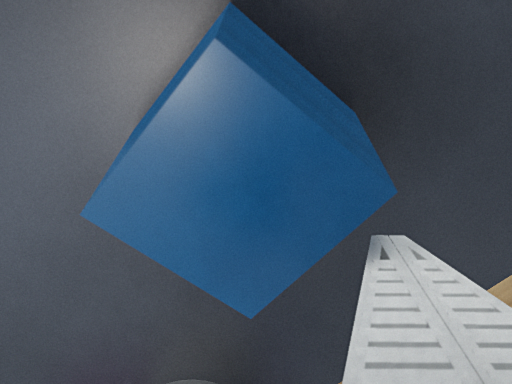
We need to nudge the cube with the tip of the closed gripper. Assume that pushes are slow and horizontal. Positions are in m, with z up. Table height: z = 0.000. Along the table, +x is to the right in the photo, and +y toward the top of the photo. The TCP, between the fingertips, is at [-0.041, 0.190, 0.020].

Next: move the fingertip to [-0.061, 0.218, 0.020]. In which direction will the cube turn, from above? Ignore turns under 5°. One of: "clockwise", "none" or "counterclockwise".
counterclockwise
